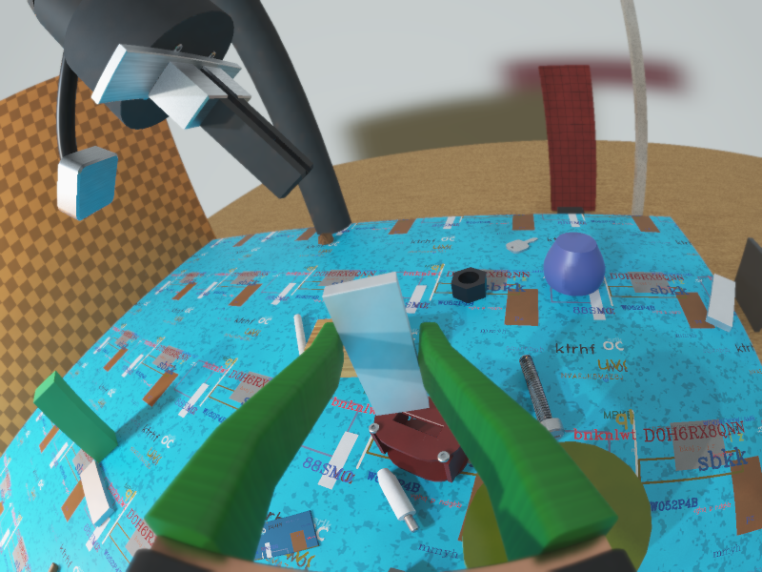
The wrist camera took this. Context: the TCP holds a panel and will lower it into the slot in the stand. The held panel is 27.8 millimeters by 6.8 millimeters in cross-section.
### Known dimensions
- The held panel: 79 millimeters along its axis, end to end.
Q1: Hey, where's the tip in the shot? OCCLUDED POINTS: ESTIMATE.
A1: (402, 406)

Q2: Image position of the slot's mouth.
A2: (417, 423)

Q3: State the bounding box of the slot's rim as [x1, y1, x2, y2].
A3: [393, 410, 443, 437]

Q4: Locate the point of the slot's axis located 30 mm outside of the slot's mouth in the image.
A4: (407, 392)

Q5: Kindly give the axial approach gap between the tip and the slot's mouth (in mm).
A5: 17.8

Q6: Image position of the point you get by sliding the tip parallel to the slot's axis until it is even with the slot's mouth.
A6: (408, 423)

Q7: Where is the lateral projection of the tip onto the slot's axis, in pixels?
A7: (412, 406)

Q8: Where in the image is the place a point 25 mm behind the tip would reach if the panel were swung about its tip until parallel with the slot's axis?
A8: (391, 377)

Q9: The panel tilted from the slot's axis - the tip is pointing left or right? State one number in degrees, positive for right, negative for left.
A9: 0

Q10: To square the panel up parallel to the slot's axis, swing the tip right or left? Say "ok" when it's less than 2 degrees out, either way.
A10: ok

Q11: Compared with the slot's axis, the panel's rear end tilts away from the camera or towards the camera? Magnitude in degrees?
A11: 0 degrees

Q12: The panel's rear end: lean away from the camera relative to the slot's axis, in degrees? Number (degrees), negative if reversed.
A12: 0

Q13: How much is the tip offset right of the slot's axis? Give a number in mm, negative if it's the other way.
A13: -4.8

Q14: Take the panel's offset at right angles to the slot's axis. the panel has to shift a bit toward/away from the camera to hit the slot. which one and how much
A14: toward, 1.6 mm

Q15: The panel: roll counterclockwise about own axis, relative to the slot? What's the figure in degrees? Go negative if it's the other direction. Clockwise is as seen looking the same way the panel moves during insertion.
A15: 33

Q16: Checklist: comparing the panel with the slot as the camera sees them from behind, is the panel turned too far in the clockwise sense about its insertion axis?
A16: No

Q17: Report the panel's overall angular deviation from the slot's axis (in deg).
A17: 0
